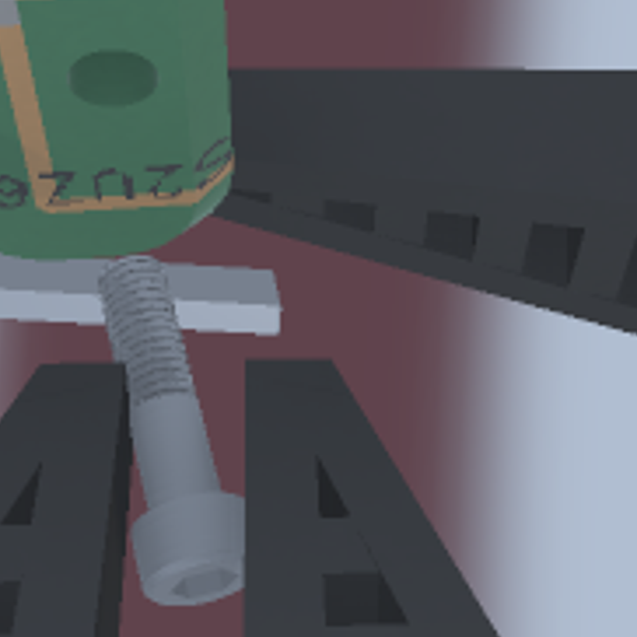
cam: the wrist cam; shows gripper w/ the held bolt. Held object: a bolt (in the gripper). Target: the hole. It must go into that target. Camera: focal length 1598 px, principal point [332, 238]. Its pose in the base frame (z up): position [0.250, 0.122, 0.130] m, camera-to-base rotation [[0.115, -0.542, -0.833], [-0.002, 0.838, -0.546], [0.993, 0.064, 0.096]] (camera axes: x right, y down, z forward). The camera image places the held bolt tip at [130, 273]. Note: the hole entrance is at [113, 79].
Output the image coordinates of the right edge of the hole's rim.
[158, 78]
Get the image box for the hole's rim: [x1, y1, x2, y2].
[66, 49, 158, 106]
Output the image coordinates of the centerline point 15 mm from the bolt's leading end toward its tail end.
[187, 512]
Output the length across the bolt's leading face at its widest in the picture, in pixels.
71 px
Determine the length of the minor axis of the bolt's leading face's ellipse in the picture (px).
37 px
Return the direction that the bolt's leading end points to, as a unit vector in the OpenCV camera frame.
[-0.26, -0.82, 0.51]
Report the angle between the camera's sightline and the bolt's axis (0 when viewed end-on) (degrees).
58.3°
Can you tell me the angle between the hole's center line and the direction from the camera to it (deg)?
51.6°
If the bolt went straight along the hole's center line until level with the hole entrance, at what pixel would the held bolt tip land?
[128, 227]
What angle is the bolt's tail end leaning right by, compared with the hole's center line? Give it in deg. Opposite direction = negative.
10.0
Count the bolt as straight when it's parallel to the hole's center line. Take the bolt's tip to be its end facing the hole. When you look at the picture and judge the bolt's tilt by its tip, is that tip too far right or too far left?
The tip is too far left.
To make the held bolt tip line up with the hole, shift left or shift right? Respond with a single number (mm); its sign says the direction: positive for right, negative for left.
-0.6
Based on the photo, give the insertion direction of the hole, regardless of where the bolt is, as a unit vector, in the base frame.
[0.00, -1.00, -0.09]
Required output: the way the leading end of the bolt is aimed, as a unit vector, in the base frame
[-0.02, -0.96, -0.27]
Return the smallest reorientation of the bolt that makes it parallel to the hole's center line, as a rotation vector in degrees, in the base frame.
[-10, 0, 1]
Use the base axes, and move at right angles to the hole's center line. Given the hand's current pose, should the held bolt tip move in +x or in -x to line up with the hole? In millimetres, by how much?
+x, 13.7 mm
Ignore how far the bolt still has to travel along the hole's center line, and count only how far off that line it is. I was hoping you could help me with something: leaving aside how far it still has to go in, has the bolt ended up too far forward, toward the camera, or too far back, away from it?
back
